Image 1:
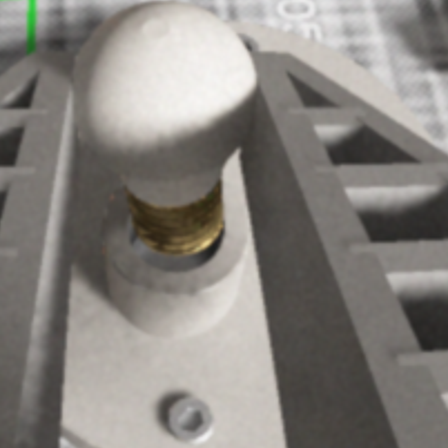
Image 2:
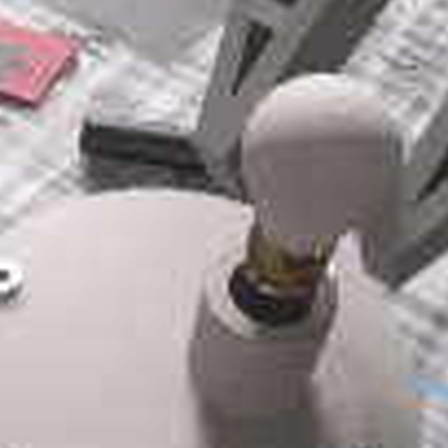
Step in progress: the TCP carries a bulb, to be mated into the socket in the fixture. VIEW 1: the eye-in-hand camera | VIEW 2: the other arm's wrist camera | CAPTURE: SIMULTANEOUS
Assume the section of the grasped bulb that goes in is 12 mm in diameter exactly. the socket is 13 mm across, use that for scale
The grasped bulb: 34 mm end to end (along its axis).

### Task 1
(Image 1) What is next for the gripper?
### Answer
Tilt the bulb's top 5° right and 7° closer to the camera, pivoting on its leading end. Shift the bulb 1 mm farther from the camera. Then push it straight in.
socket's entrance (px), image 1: (176, 227)
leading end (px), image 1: (177, 217)
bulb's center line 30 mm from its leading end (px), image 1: (159, 58)
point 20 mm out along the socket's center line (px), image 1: (181, 155)
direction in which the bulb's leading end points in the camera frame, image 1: [0.11, 0.67, 0.74]
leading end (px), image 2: (284, 262)
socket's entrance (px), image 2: (272, 290)
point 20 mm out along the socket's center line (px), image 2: (302, 193)
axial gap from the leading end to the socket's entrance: 5 mm
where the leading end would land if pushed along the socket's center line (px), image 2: (276, 286)
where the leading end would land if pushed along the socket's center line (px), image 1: (176, 234)
